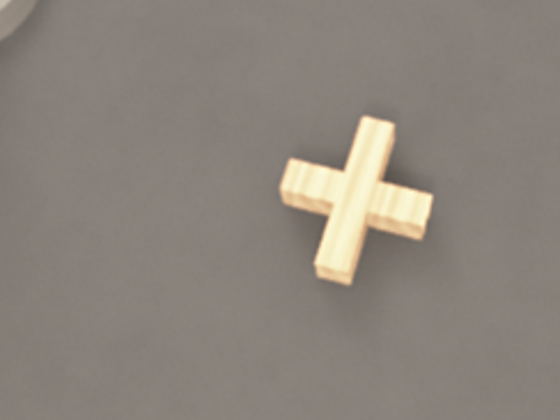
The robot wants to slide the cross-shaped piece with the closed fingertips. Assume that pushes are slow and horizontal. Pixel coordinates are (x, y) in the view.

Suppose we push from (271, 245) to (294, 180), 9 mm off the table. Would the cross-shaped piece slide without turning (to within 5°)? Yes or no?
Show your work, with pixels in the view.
In the view, it goes mostly up.
The center of mass is at (356, 199).
The push's line passes left of the center of mass.
Pushing up, left of the center of mass, turns it clockwise.
Answer: No
